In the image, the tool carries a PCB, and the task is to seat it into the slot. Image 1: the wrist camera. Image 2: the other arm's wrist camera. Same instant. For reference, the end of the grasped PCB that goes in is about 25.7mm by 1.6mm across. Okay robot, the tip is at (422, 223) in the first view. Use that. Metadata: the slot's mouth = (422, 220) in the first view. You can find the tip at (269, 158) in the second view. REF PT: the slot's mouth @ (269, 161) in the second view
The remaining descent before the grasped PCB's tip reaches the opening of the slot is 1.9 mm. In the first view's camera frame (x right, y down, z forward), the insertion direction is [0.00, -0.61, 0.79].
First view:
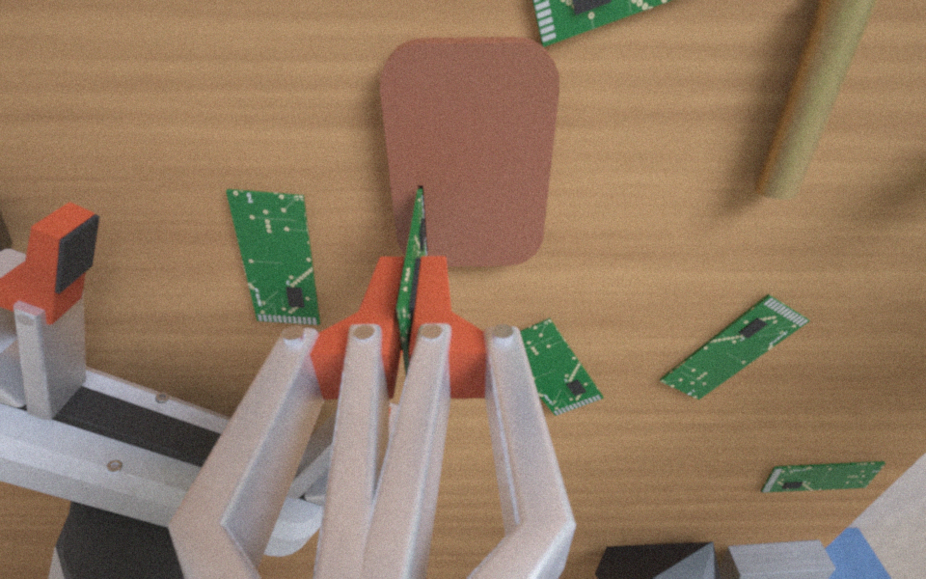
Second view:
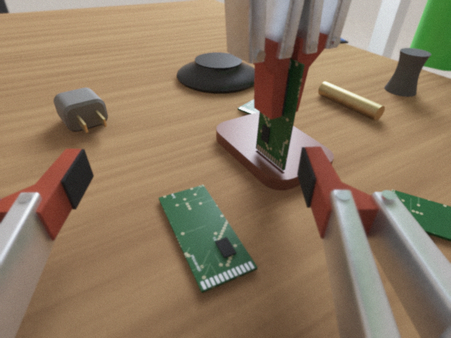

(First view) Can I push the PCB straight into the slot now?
Yes. It's lined up and straight, so slide it straight in.
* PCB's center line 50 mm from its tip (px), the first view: (408, 324)
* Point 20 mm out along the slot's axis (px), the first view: (418, 253)
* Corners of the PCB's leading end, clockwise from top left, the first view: (417, 188), (422, 188), (426, 255), (422, 255)
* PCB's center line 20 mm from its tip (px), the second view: (273, 129)
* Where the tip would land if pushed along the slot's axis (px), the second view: (269, 161)
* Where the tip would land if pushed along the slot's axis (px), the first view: (422, 221)
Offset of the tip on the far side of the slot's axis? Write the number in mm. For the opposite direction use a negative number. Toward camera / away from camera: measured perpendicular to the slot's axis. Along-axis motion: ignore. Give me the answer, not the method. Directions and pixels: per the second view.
-0.1
